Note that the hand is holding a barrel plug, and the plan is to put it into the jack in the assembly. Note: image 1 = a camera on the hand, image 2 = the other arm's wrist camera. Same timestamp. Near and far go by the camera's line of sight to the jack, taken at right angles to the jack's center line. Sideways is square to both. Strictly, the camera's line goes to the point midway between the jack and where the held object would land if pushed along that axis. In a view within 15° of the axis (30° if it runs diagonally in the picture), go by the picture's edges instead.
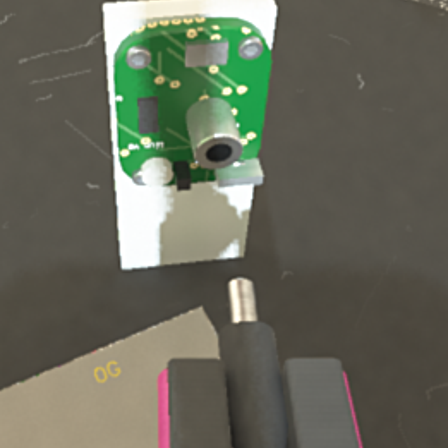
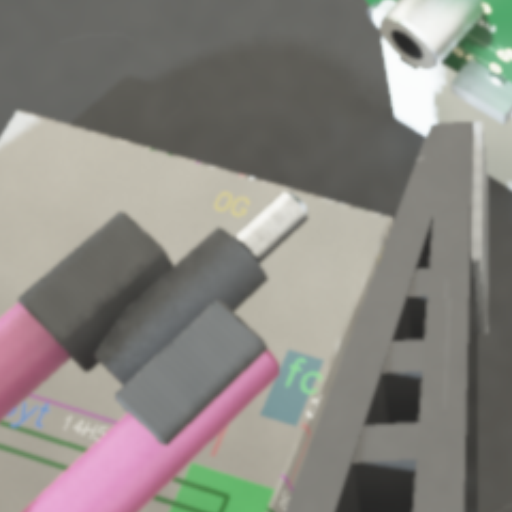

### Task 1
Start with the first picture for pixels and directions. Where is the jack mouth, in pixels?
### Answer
(218, 152)
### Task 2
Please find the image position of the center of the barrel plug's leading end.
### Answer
(239, 283)
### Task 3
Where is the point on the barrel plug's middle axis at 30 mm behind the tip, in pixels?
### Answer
(258, 442)
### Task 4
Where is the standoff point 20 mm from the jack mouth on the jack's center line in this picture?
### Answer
(238, 227)
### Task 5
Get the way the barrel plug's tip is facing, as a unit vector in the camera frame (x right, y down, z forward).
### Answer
[0.00, -0.66, 0.75]
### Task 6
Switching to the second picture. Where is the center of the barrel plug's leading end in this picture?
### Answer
(298, 202)
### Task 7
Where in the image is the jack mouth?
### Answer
(407, 44)
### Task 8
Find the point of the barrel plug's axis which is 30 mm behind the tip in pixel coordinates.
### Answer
(137, 349)
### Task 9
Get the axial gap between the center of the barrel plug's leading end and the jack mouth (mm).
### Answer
26.4 mm
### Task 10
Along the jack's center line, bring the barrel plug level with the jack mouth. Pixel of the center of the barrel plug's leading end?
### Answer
(409, 78)
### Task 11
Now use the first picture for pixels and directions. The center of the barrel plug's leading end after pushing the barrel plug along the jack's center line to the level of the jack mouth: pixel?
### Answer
(214, 182)
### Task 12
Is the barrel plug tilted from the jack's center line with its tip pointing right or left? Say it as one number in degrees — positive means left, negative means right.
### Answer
-6
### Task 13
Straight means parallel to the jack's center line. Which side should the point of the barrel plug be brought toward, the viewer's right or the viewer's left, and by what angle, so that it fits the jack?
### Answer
The viewer's left, 6°
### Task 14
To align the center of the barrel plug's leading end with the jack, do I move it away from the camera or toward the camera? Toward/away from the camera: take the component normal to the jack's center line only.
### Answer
Toward
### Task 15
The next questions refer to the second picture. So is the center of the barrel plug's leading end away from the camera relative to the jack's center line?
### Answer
Yes
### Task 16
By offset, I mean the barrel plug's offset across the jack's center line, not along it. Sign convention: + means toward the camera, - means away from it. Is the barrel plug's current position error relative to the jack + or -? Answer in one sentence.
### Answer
The error is -.
